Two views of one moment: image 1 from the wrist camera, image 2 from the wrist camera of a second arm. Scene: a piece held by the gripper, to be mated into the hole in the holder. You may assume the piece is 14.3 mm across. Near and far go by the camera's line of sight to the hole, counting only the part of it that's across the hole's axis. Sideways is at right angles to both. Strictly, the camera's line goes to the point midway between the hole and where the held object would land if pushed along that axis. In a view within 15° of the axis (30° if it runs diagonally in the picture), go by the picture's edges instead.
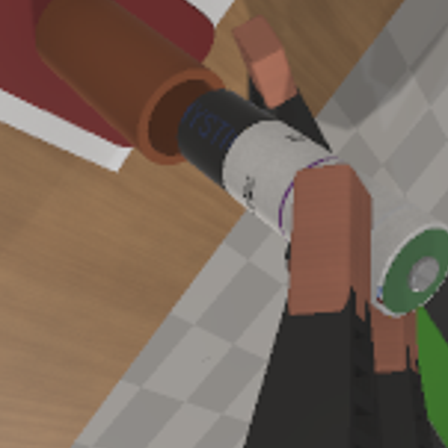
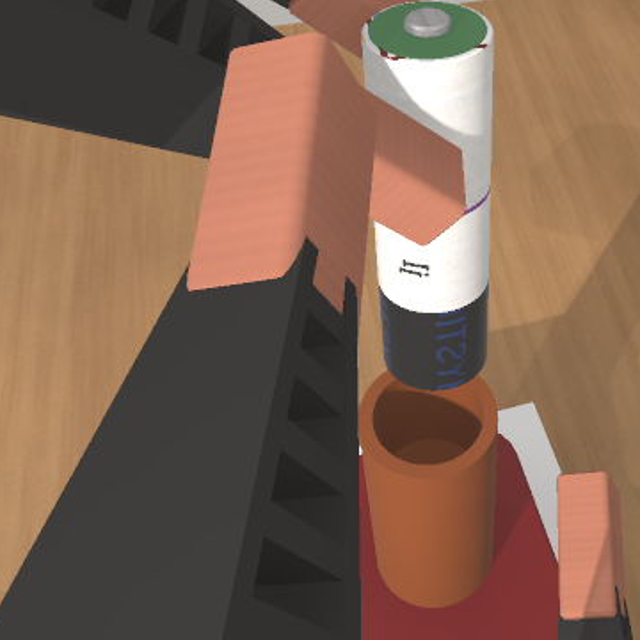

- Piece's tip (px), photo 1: [211, 127]
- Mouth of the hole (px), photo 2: [428, 415]
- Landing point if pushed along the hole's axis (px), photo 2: [437, 393]
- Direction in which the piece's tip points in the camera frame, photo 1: [-0.66, -0.37, 0.66]
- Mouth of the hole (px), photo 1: [184, 118]
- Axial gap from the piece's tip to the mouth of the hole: 10 mm
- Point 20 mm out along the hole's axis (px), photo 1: [252, 172]
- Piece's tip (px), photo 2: [435, 353]

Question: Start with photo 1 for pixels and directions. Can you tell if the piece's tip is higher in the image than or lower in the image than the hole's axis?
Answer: Higher

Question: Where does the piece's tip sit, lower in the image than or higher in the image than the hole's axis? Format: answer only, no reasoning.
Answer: Higher
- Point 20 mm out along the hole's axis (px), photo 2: [424, 330]
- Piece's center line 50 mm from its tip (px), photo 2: [427, 28]

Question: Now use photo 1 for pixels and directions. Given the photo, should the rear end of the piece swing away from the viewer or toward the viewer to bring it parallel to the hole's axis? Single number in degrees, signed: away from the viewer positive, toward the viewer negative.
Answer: 8

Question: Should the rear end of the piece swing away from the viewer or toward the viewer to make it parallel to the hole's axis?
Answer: Away

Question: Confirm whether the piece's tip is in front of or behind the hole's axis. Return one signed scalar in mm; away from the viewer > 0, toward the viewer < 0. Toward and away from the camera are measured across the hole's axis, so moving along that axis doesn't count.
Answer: -3
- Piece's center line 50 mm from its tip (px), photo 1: [419, 271]
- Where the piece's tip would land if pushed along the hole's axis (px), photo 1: [180, 102]

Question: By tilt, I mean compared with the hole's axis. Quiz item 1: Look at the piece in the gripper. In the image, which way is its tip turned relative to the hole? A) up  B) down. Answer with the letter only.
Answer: B

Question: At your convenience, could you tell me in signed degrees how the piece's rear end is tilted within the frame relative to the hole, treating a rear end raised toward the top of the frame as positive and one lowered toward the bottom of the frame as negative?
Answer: +2°
